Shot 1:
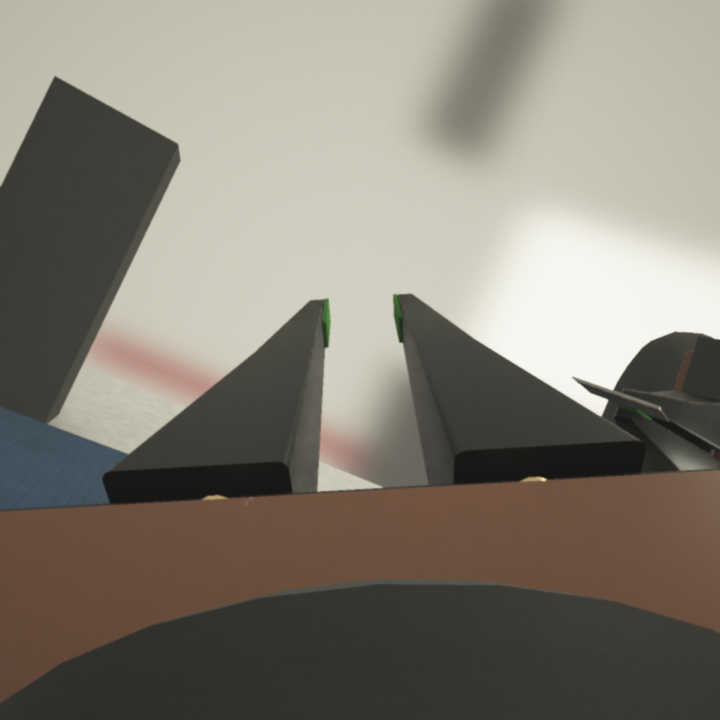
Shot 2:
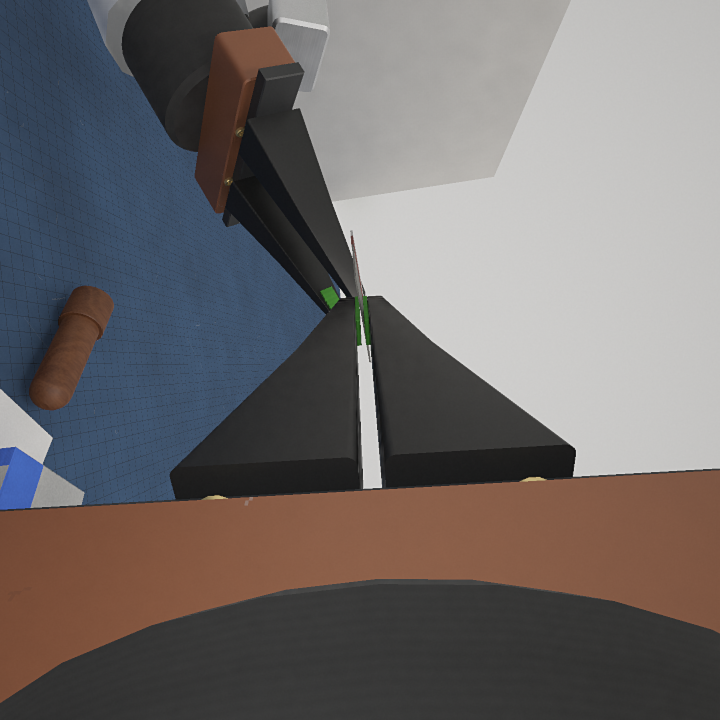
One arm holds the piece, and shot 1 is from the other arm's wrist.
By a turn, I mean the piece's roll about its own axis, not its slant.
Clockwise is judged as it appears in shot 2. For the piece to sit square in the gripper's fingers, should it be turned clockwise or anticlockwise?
Clockwise
